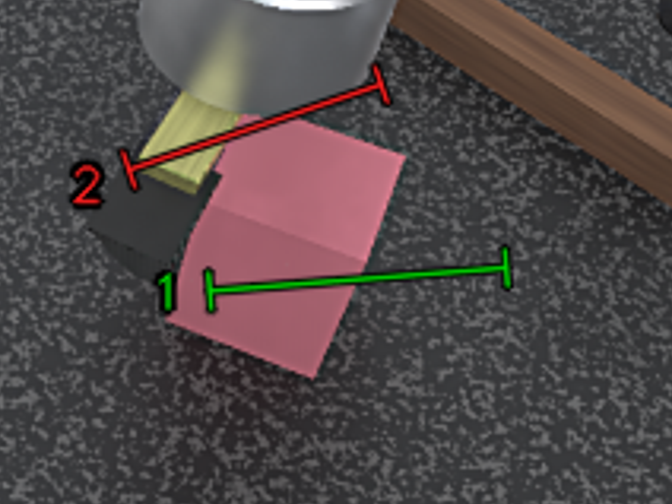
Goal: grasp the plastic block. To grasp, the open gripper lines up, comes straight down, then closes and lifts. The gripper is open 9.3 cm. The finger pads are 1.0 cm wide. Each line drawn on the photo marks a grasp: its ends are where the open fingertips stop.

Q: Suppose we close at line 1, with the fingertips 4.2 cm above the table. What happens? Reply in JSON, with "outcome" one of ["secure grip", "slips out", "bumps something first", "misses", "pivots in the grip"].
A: {"outcome": "slips out"}
